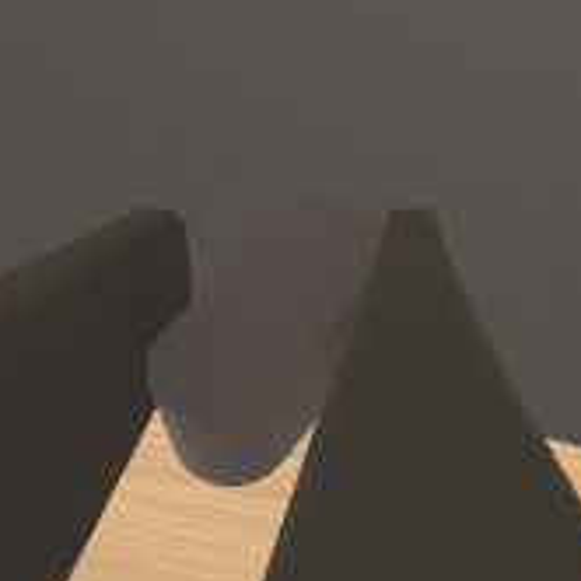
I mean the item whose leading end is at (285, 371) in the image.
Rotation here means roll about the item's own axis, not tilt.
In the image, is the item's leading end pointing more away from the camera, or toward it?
away
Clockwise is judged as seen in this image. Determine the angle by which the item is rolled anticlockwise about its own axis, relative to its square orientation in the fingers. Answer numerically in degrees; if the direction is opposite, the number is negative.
-30.8
